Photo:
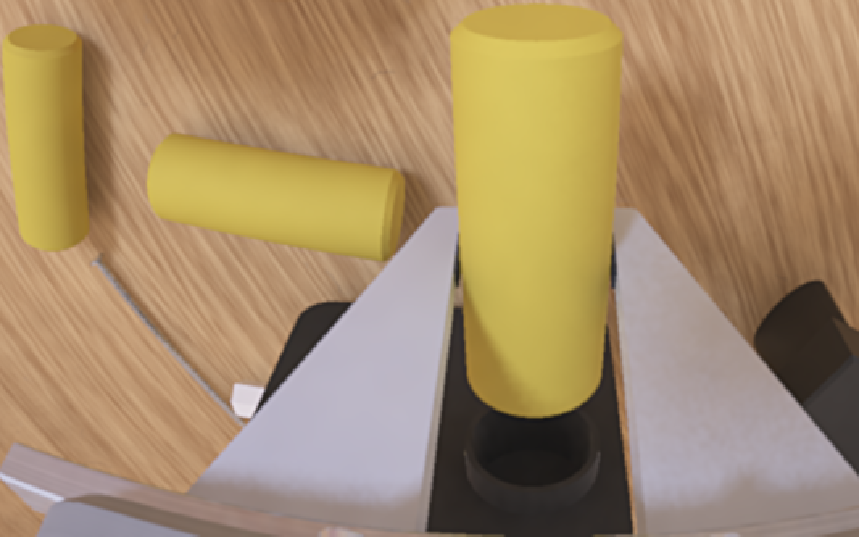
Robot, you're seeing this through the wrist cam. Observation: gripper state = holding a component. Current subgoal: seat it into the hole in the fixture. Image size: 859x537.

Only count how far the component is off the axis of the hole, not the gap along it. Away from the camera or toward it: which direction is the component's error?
Toward the camera.

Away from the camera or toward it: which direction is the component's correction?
Away from the camera.
